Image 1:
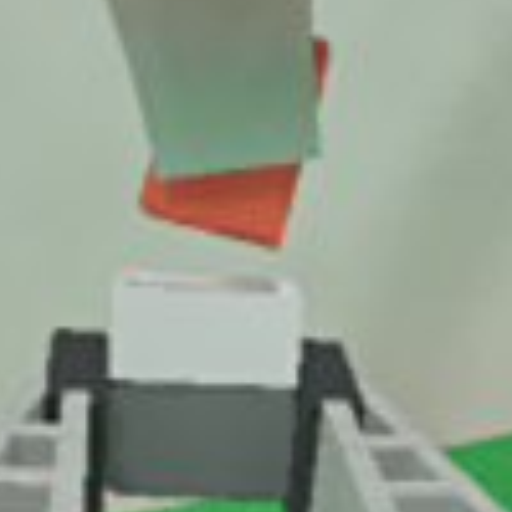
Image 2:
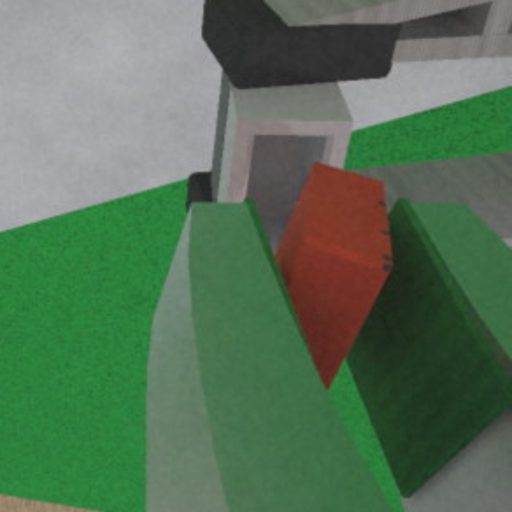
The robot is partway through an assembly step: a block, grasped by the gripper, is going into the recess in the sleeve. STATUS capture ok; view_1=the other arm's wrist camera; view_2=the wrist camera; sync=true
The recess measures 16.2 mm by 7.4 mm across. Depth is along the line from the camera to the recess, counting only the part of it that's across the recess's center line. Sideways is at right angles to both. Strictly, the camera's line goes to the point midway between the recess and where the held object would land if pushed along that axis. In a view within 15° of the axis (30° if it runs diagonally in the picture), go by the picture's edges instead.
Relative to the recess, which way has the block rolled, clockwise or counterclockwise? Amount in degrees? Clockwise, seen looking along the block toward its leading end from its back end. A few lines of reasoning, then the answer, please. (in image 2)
Across its leading end, its midline runs from [291, 226] to [346, 245]
Matched to the recess, that would run from [290, 232] to [347, 239]
So it's rolled about 13° clockwise
Answer: Clockwise, 13°
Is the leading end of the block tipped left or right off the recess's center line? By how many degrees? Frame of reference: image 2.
Right, 7°
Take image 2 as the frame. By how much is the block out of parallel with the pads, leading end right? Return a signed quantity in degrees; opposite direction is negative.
26
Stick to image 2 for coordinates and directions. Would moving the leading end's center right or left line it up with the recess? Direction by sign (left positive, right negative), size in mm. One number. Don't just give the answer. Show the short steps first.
Leading end at [318, 235], recess at [280, 201]
Gap along the axis ≈ 6.4 mm
Pushed straight in, it lands at [310, 203]
Its miss has a component of 28.4 px right
Scale that way ≈ 9.6 px/mm
Offset = 28.4 / 9.6 = 3.0 mm
Answer: 3.0
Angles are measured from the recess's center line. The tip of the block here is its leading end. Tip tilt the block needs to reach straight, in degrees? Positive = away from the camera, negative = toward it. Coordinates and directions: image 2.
-17°
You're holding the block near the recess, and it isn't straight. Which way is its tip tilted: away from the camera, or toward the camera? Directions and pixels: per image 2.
away
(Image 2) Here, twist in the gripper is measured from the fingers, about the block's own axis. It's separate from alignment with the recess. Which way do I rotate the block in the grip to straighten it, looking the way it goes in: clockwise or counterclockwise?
counterclockwise
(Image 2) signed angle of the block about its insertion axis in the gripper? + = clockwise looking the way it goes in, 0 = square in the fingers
+11°
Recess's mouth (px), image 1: [205, 283]
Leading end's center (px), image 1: [208, 230]
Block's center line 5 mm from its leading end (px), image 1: [220, 186]
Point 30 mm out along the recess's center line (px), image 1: [220, 14]
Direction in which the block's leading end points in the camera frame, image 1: [-0.27, 0.95, -0.12]
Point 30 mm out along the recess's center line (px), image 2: [320, 393]
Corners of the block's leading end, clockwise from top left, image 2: [318, 165], [375, 183], [318, 301], [267, 283]
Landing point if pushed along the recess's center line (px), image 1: [205, 288]
